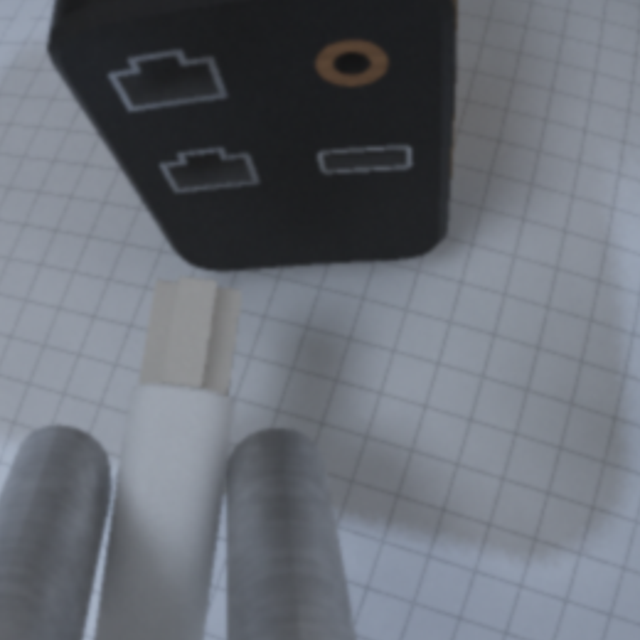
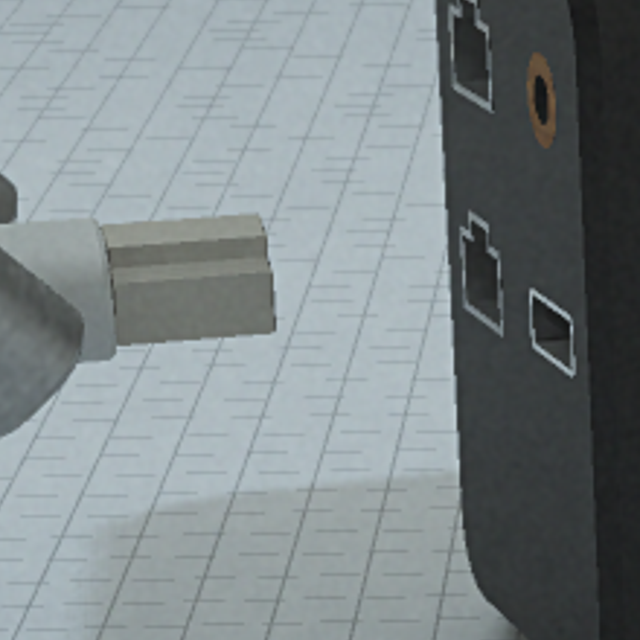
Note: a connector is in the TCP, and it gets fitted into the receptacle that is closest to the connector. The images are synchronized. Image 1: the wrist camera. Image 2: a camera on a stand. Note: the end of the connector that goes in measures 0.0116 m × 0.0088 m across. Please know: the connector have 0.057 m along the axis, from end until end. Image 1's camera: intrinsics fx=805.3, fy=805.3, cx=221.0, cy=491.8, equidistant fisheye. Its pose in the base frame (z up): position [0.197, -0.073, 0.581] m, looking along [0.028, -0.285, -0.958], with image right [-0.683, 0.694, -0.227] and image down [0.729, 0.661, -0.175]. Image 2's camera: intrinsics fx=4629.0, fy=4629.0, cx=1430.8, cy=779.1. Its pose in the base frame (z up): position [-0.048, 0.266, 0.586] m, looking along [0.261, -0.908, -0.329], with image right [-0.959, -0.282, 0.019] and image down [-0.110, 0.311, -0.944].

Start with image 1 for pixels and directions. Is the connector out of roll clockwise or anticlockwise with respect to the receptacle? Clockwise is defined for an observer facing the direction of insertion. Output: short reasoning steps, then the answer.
Across its tip, its midline runs from [157, 287] to [241, 297]
Matched to the receptacle, that would run from [159, 291] to [240, 294]
So it's rolled about 13° clockwise
Final answer: Clockwise
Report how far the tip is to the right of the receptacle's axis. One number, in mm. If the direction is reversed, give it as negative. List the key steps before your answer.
Tip at [199, 292], receptacle at [210, 173]
Gap along the axis ≈ 21.0 mm
Pushed straight in, it lands at [203, 165]
Its miss has a component of 7.5 px to the left
Scale that way ≈ 6.73 px/mm
Offset = 7.5 / 6.73 = 1.1 mm
Final answer: -1.1
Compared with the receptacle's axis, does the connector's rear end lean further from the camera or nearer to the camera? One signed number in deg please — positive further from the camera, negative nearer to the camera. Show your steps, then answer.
Tip at [199, 292]
30 mm back along its center line: [167, 508]
If it were straight, that would be at [194, 508]
The difference has a component of 2.0 px further from the camera
At about 1.22 px/mm, that's 2.0 / 1.22 = 1.6 mm
Its rear end leans asin(1.6 / 30) = 3° that way, so its tip points nearer to the camera
Final answer: 3
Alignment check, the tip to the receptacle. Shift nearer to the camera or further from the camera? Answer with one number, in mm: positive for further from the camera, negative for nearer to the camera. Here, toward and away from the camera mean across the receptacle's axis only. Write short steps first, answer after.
Image 1: tip at [199, 292], receptacle at [210, 173]
Image 2: tip at [266, 275], receptacle at [482, 280]
Let g be the gap along the axis, d the offset away from image 1's camera, and s the offset to the right in image 1
s ≈ -1.1 mm
In image 1 it looks 16.5 mm out along the axis: 0.84 g + 0.54 d = 16.5
In image 2 it looks -2.3 mm across the axis (down is positive): 0.88 d + 0.48 s = -2.3
Solving: g = 20.9 mm, d = -2.0 mm
Final answer: 2.0
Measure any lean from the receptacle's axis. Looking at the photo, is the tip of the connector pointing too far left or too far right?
It's pointing too far right.
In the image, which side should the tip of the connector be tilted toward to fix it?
Left
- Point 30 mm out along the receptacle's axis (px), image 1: [206, 358]
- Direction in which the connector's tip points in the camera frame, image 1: [0.13, -0.98, 0.13]
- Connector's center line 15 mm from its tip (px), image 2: [106, 288]
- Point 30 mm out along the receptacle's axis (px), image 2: [176, 308]
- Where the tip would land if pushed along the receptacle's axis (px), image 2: [479, 257]
